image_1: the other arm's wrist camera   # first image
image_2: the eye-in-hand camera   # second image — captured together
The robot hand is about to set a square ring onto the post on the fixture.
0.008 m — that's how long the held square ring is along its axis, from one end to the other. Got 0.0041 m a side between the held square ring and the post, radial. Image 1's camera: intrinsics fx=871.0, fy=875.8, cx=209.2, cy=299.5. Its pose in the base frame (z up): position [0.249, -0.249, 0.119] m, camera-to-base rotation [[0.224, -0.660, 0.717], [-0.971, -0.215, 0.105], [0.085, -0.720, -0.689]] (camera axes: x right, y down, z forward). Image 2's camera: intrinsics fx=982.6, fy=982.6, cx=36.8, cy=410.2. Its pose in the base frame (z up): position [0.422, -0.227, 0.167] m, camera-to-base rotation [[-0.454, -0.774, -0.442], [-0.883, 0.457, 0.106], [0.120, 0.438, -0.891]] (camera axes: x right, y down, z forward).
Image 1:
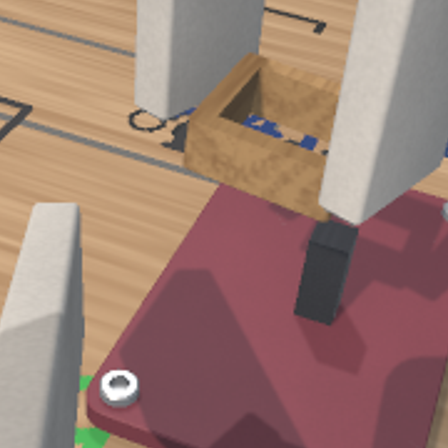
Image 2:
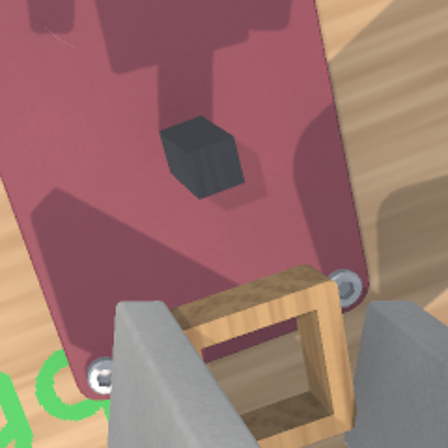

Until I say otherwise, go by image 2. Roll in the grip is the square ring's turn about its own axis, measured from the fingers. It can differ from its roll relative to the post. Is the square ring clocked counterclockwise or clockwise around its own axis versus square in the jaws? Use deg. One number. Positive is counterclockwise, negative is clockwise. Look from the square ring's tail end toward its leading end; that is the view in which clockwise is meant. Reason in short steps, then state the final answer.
Across its leading end, its midline runs from x=171, y=386 to x=322, y=334
Square in the fingers, that would run from x=169, y=363 to x=322, y=357
So it's rolled about 18° counterclockwise
Final answer: 18
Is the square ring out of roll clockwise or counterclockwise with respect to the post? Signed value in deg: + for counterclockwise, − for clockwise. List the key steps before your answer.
Across its leading end, its midline runs from x=171, y=386 to x=322, y=334
Matched to the post, that would run from x=172, y=389 to x=321, y=330
So it's rolled about 3° clockwise
Final answer: -3
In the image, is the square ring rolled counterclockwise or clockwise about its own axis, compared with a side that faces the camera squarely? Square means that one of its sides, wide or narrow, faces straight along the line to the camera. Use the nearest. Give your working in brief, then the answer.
Across its leading end, its midline runs from x=171, y=386 to x=322, y=334
Square to the camera, that would run from x=188, y=415 to x=306, y=302
So it's rolled about 29° clockwise
Final answer: Clockwise
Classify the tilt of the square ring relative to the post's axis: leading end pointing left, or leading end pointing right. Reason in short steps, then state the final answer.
Leading end at x=247, y=360
10 mm back along its center line: x=275, y=388
If it were straight, that would be at x=271, y=391
The difference has a component of 4.0 px right
At about 7.61 px/mm, that's 4.0 / 7.61 = 0.5 mm
Its tail end leans asin(0.5 / 10) = 3° that way, so its leading end points left
Final answer: Left
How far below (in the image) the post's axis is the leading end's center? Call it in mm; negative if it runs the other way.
20.4
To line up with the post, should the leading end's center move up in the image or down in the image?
Up
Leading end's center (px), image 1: x=279, y=156
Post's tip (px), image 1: x=334, y=234
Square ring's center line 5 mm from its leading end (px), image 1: x=287, y=127
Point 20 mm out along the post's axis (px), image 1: x=357, y=138
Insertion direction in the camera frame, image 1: [-0.09, 0.72, 0.69]
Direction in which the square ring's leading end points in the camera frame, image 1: [-0.14, 0.71, 0.69]
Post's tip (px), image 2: x=216, y=168
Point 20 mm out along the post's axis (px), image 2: x=259, y=201
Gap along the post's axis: 25.4 mm
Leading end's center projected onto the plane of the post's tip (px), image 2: x=197, y=297
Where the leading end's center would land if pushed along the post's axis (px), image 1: x=258, y=286
